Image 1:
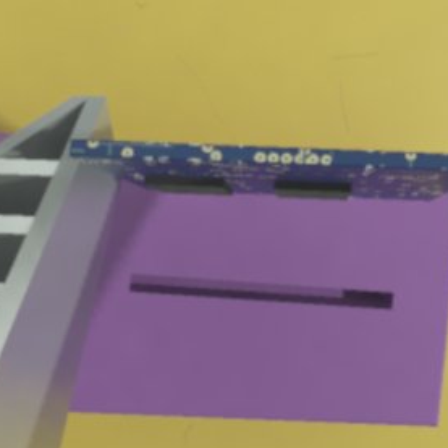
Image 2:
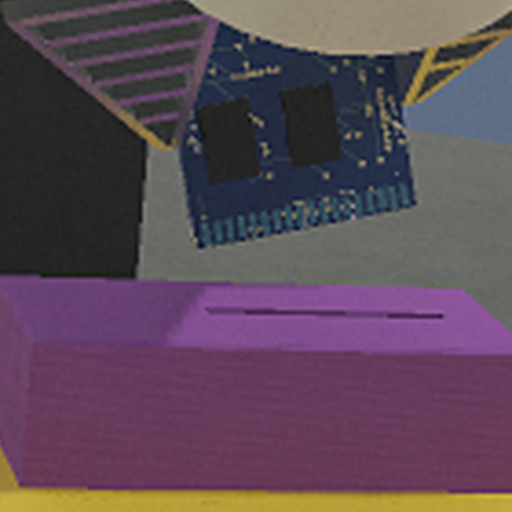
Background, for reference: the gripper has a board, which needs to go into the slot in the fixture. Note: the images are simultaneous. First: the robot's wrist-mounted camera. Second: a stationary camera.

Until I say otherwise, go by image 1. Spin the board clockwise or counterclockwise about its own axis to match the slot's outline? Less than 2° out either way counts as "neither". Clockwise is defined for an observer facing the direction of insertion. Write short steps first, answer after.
Across its leading end, its midline runs from (149, 184) to (429, 195)
Matched to the slot, that would run from (150, 176) to (429, 203)
So it's rolled about 3° counterclockwise
=> Clockwise

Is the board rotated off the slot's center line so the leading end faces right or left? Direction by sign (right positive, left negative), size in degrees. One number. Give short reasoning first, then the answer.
Leading end at (289, 189)
30 mm back along its center line: (282, 165)
If it were straight, that would be at (342, 222)
The difference has a component of 58.0 px left
At about 9.85 px/mm, that's 58.0 / 9.85 = 5.9 mm
Its back end leans asin(5.9 / 30) = 11° that way, so its leading end points right
=> 11

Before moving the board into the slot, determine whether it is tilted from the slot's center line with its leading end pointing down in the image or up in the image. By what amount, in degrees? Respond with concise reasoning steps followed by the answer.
Leading end at (289, 189)
30 mm back along its center line: (282, 165)
If it were straight, that would be at (342, 222)
The difference has a component of 56.8 px up in the image
At about 10.1 px/mm, that's 56.8 / 10.1 = 5.6 mm
Its back end leans asin(5.6 / 30) = 11° that way, so its leading end points down in the image
=> Down, 11°

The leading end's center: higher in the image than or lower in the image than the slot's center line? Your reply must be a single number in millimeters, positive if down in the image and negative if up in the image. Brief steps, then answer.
Leading end at (289, 189), slot at (265, 292)
Gap along the axis ≈ 9.9 mm
Pushed straight in, it lands at (277, 182)
Its miss has a component of 109.2 px up in the image
Scale that way ≈ 6.91 px/mm
Offset = 109.2 / 6.91 = 15.8 mm
=> -15.8

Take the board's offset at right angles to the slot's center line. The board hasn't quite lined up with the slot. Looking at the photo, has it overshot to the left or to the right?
It has overshot to the right.

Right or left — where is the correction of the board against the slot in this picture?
Left
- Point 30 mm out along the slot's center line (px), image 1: (305, 354)
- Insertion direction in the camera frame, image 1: [-0.20, 0.03, 0.98]
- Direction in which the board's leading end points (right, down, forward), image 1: [0.00, 0.22, 0.98]
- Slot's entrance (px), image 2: (326, 313)
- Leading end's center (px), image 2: (306, 227)
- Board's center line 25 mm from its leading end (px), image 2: (282, 75)
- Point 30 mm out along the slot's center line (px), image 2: (345, 127)
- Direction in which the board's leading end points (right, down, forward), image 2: [0.16, 0.98, 0.14]
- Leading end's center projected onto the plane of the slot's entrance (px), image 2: (300, 286)
